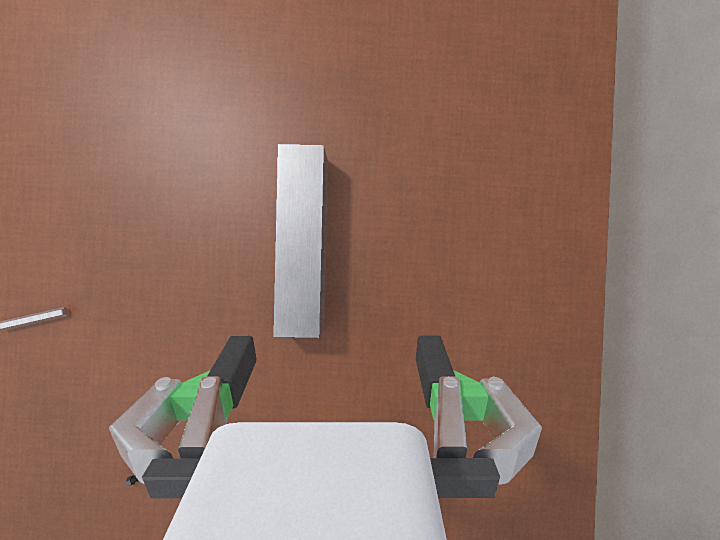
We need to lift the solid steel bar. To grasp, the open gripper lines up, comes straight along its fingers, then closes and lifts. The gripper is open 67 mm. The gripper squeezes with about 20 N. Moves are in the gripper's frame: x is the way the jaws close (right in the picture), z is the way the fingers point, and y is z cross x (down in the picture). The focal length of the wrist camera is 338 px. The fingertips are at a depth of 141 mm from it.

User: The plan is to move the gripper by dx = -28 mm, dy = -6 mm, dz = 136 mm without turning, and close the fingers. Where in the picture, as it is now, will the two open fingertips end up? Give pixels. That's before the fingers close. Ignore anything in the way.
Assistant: (267, 231) and (354, 231)

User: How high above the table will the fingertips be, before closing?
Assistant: 5 mm

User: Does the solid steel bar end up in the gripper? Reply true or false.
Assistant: true
